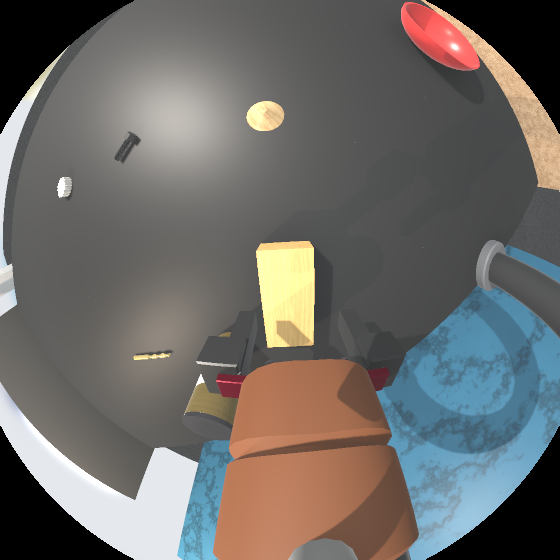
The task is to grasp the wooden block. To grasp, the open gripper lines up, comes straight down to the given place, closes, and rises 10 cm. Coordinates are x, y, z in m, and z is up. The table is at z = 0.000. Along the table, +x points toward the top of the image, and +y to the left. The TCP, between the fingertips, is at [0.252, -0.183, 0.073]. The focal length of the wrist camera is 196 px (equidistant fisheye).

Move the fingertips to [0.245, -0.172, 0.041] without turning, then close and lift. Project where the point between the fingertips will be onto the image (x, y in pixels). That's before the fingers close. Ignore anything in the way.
[284, 306]

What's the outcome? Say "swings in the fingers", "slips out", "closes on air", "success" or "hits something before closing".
closes on air

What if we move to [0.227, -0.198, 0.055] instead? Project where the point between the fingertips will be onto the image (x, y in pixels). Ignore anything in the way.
[311, 329]
